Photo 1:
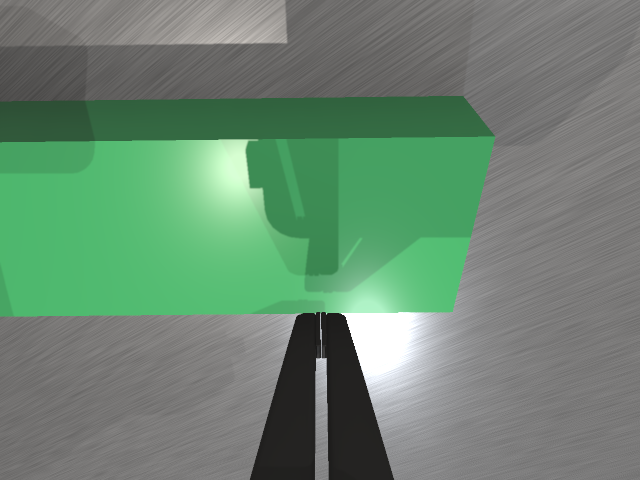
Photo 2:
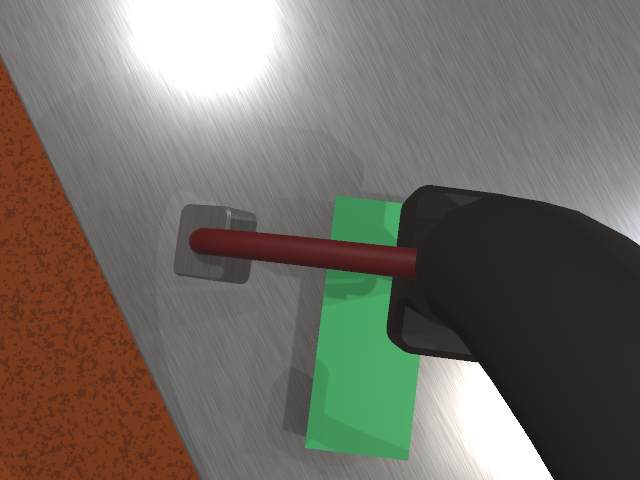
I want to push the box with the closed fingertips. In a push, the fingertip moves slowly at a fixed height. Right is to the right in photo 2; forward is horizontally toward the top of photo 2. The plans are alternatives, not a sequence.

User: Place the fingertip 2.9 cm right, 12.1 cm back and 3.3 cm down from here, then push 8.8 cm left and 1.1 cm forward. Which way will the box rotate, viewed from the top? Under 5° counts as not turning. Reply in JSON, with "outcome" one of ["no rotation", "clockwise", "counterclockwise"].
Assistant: {"outcome": "clockwise"}

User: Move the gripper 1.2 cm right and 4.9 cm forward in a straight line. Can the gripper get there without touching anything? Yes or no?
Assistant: Yes

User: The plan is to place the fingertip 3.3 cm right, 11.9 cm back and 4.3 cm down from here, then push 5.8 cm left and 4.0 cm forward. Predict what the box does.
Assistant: It slides, and turns clockwise by about 15° (seen from above).

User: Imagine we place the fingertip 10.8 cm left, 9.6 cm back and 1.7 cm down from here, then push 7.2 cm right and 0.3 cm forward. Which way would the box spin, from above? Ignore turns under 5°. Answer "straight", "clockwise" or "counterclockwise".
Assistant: counterclockwise

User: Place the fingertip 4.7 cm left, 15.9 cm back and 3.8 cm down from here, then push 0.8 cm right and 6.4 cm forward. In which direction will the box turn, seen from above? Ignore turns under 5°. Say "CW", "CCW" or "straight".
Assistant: straight

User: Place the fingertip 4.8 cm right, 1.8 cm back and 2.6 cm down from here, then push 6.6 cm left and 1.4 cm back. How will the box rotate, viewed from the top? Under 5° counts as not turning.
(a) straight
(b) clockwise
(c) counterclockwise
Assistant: a
